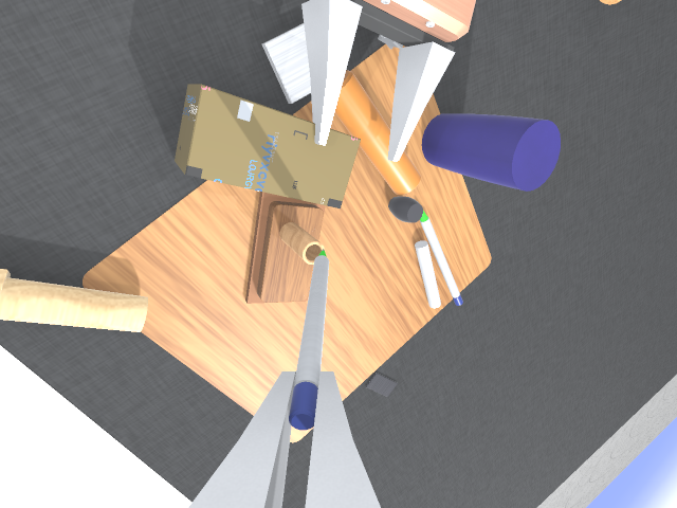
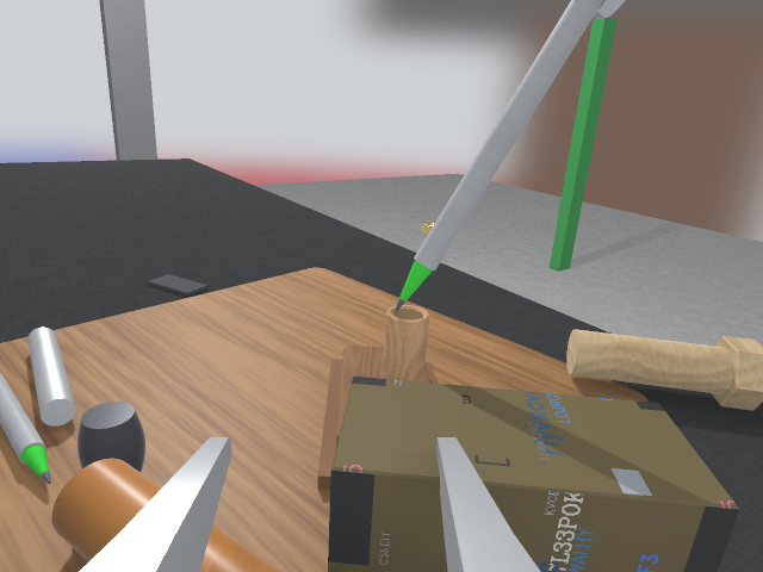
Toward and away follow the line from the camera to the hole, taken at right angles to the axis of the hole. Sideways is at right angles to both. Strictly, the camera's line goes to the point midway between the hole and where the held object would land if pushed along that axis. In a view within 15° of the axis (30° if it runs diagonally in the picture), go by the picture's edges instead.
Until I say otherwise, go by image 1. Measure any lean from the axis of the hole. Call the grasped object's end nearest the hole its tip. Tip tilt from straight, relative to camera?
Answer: 21° away from the camera.

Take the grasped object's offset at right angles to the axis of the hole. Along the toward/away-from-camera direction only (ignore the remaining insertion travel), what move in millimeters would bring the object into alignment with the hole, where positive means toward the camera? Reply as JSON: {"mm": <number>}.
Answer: {"mm": 2.3}

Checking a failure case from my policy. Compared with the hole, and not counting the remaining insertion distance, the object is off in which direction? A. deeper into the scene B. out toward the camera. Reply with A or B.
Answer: A

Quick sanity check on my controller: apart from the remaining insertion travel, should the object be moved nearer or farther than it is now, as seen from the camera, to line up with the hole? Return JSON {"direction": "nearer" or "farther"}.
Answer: {"direction": "nearer"}

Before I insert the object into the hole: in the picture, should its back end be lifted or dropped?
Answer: Lifted

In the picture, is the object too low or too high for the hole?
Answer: It's too high in the picture.

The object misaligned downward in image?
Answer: No

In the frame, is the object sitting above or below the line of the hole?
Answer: Above
